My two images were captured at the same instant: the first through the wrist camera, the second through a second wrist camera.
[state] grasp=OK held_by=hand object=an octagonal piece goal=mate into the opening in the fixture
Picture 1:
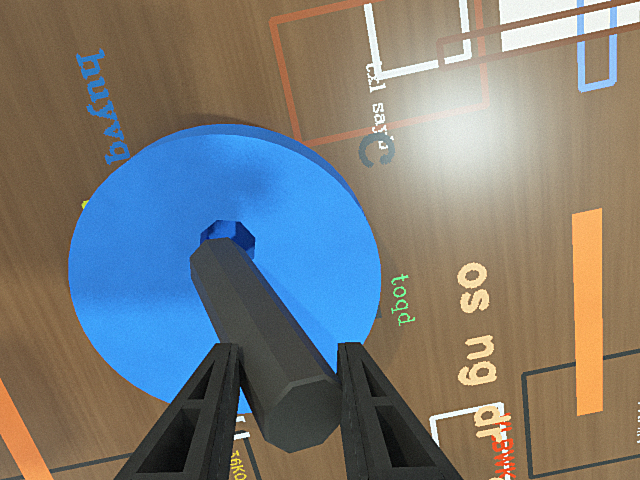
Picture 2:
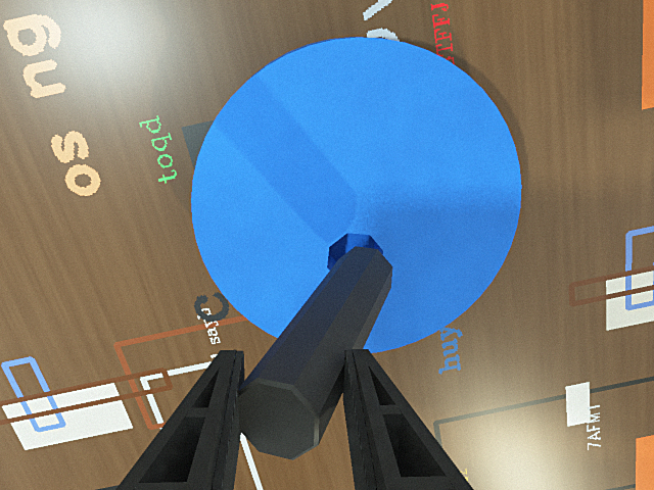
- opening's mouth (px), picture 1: (227, 246)
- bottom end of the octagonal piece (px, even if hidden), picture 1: (217, 262)
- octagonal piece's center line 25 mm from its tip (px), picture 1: (241, 304)
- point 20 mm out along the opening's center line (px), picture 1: (219, 274)
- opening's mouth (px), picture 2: (355, 259)
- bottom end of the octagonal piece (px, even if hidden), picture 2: (365, 272)
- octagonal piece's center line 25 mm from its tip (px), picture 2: (341, 311)
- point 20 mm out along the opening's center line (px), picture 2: (363, 289)
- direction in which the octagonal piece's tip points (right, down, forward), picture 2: [0.29, -0.33, 0.90]
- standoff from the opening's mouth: 10.9 mm
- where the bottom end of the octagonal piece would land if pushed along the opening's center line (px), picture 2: (360, 257)
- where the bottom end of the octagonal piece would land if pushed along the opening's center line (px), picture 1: (221, 248)
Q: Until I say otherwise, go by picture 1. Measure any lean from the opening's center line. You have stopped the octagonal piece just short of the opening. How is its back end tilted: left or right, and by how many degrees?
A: Right, 20°
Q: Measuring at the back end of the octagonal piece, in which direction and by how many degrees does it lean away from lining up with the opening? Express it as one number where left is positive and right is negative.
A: -20°
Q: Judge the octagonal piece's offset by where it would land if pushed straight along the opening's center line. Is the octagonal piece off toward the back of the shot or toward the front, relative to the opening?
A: Toward the back
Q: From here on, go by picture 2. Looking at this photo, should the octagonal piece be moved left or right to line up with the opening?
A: It should be moved left.
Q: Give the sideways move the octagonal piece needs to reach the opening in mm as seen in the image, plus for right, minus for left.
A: -1.8 mm
